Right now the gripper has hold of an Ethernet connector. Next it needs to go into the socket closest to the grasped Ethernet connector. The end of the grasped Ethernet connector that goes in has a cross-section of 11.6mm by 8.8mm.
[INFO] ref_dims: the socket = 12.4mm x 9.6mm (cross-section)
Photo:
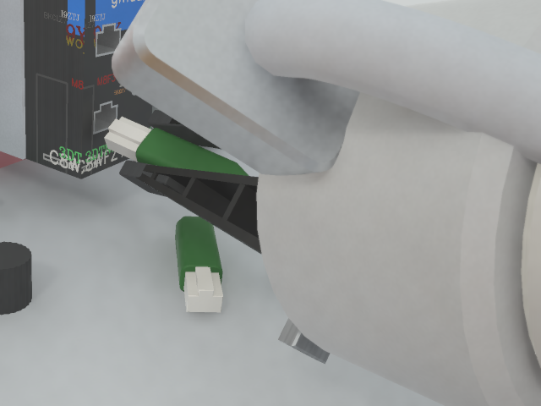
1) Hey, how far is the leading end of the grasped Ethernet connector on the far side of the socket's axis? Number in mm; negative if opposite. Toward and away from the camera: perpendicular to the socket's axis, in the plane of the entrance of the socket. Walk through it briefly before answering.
Leading end at x=114, y=132, socket at x=105, y=119
Gap along the axis ≈ 4.5 mm
Pushed straight in, it lands at x=105, y=129
Its miss has a component of 2.5 px to the far side
Scale that way ≈ 1.59 px/mm
Offset = 2.5 / 1.59 = 1.6 mm
=> 1.6

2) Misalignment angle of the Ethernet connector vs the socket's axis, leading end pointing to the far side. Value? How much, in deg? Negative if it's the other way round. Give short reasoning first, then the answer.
If it were straight, the Ethernet connector would be seen about 55° from end-on
It's seen about 61° from end-on
Its rear end leans 61 - 55 = 6° to the far side, so its leading end points to the near side
=> -6

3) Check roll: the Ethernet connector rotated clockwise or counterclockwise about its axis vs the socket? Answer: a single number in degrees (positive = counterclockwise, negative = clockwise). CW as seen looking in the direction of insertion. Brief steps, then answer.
Across its leading end, its midline runs from x=105, y=142 to x=123, y=121
Matched to the socket, that would run from x=105, y=136 to x=123, y=128
So it's rolled about 32° counterclockwise
=> 32

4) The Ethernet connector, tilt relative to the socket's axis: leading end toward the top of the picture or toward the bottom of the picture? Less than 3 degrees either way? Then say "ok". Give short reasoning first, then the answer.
Leading end at x=114, y=132
30 mm back along its center line: x=180, y=161
If it were straight, that would be at x=179, y=153
The difference has a component of 7.4 px toward the bottom of the picture
At about 2.71 px/mm, that's 7.4 / 2.71 = 2.7 mm
Its rear end leans asin(2.7 / 30) = 5° that way, so its leading end points toward the top of the picture
=> Up

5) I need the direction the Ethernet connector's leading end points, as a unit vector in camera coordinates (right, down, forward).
[-0.88, -0.39, 0.26]

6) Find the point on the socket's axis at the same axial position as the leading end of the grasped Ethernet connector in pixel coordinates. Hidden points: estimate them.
x=114, y=122
